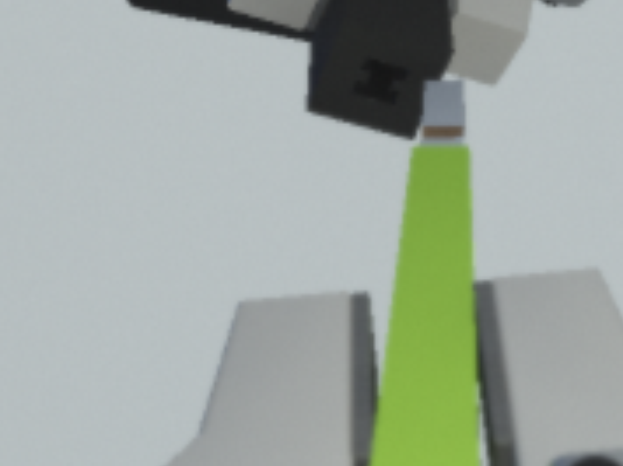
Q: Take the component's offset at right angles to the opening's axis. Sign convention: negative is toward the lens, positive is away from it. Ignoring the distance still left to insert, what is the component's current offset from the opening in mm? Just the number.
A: 1.5
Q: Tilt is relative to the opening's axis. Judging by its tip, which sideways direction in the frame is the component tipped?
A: Right
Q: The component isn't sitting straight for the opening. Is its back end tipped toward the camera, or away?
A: Toward
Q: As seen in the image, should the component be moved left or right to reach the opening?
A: Left
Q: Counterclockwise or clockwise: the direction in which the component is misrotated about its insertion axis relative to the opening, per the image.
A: counterclockwise
